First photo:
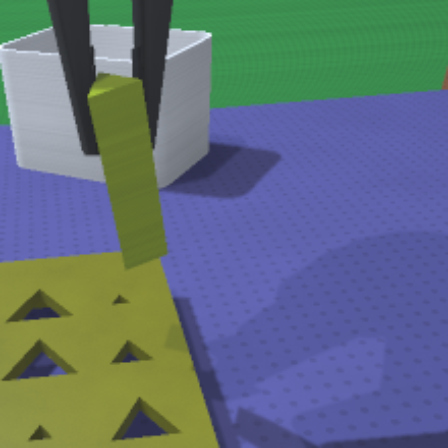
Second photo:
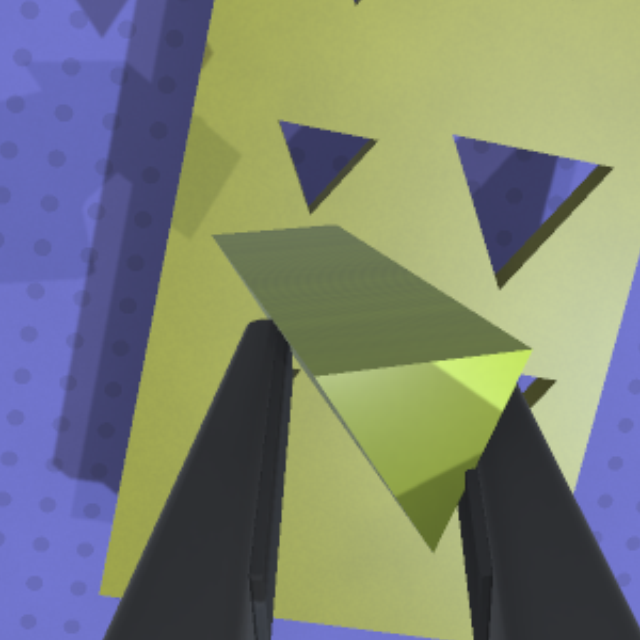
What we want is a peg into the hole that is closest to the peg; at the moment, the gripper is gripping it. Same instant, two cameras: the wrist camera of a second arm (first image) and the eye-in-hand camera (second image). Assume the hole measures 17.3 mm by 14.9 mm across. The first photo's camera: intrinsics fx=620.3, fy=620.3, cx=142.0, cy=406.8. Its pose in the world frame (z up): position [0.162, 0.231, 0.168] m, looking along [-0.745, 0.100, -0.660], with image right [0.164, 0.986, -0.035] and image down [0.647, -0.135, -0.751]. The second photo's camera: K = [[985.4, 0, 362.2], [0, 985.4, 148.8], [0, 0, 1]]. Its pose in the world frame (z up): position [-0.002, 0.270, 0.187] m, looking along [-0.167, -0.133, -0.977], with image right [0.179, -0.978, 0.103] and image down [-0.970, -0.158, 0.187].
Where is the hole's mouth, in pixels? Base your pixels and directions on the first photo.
[130, 354]

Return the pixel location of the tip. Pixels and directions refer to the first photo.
[142, 255]

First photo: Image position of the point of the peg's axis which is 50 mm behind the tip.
[115, 118]

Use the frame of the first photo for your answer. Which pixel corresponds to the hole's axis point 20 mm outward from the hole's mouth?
[128, 310]

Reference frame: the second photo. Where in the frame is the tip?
[276, 265]

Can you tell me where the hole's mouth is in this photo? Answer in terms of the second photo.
[322, 158]

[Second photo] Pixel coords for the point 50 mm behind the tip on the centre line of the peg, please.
[386, 382]

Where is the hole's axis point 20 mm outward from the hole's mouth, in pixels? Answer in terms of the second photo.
[330, 185]

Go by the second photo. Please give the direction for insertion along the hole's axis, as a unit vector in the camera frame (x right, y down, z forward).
[-0.10, -0.19, 0.98]

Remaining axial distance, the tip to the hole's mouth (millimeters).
37 mm

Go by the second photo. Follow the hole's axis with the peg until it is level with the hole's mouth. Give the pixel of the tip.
[272, 198]

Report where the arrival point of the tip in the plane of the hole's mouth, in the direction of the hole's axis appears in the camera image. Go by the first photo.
[145, 340]

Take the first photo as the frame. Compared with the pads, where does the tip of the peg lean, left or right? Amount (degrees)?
Right, 15°

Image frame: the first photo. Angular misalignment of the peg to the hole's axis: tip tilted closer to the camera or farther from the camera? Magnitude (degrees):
Farther, 9°

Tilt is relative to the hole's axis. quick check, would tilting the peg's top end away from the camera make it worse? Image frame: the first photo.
no

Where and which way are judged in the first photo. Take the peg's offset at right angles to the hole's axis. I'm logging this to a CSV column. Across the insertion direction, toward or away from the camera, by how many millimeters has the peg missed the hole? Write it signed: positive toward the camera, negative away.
-9

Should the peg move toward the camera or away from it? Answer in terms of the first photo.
toward

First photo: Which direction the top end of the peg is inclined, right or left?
It is inclined to the left.

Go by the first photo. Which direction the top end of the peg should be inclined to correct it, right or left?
It should be inclined to the right.

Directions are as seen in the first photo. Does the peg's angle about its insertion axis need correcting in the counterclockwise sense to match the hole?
No.

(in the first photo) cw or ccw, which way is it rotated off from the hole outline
ccw
